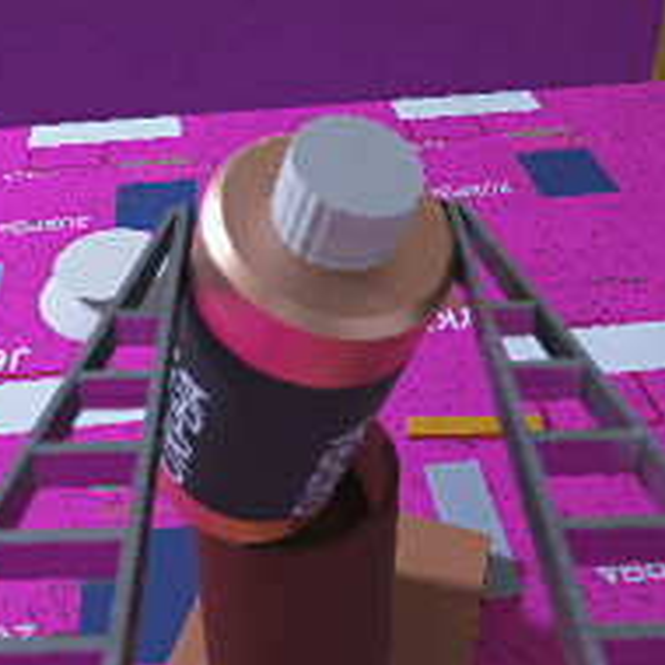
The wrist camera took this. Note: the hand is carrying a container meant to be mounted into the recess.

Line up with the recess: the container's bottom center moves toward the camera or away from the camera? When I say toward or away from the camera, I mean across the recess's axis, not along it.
Away
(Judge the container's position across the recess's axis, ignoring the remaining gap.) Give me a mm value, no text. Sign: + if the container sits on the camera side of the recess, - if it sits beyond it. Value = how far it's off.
5.0
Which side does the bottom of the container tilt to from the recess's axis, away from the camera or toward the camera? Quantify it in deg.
Away, 16 degrees
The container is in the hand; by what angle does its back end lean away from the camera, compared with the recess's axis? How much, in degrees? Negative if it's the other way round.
-16
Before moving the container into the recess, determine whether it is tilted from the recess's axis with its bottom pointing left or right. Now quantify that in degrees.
Left, 13 degrees
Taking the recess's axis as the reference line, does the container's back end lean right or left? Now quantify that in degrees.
Right, 13 degrees
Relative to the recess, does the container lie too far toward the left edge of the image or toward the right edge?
It lies too far toward the left edge.
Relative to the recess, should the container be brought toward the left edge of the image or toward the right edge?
It should be brought toward the right edge.
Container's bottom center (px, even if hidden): (242, 447)
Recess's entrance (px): (293, 463)
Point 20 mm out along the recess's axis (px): (291, 395)
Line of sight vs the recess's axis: 41 degrees
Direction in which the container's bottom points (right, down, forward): [-0.22, 0.70, 0.68]
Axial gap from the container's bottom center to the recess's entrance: 11.2 mm
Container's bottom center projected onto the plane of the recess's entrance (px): (245, 485)
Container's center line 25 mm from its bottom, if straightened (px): (236, 355)
